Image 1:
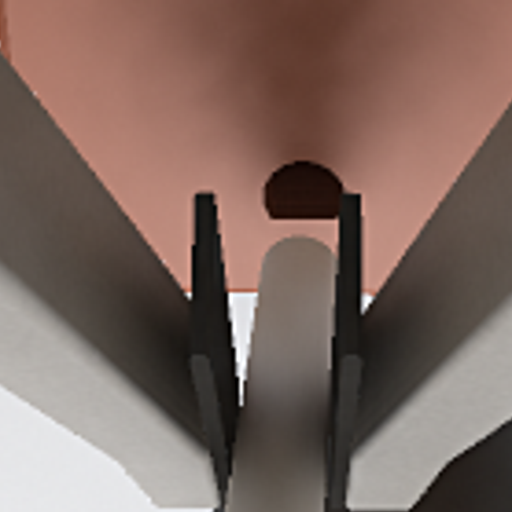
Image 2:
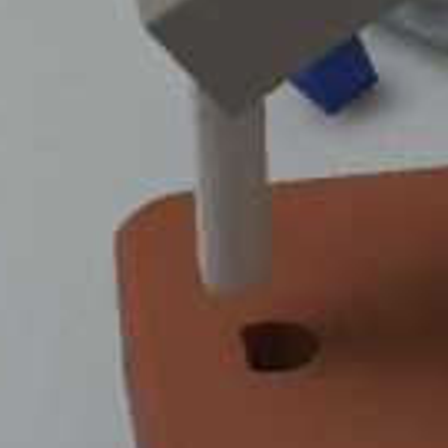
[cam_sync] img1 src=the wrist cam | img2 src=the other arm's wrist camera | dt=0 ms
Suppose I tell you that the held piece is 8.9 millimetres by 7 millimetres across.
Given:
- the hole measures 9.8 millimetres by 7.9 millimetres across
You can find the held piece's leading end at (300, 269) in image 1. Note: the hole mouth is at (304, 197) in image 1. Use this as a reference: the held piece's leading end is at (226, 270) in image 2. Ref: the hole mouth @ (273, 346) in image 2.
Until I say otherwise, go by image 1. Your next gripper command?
Move the held piece 4.6 mm nearer to the camera. Then slide it straight in.
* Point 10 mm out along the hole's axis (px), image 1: (302, 235)
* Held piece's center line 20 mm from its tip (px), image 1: (290, 361)
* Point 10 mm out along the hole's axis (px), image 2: (270, 265)
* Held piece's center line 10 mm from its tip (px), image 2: (222, 184)
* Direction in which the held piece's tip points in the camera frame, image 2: [0.04, 0.76, 0.64]
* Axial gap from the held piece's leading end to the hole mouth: 9.8 mm
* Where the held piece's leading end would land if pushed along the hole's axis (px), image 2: (229, 349)
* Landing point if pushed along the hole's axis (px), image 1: (302, 230)
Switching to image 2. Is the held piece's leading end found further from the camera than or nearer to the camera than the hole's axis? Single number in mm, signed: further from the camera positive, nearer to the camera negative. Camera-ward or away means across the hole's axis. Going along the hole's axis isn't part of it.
-0.3
